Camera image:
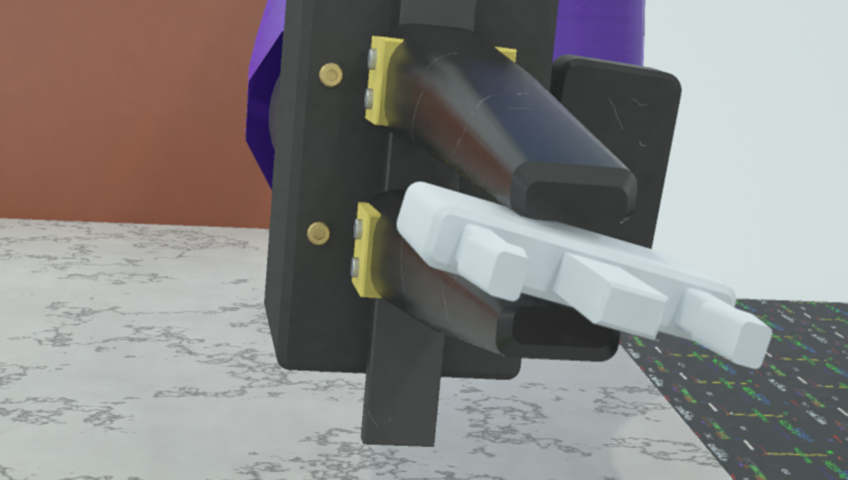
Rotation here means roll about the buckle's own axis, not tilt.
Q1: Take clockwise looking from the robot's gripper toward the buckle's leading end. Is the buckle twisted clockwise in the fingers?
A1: no
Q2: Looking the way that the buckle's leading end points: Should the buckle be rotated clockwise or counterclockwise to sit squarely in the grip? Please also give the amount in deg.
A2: 12 degrees clockwise
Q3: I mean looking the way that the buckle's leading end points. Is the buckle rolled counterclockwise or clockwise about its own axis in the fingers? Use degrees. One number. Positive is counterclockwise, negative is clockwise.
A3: 12
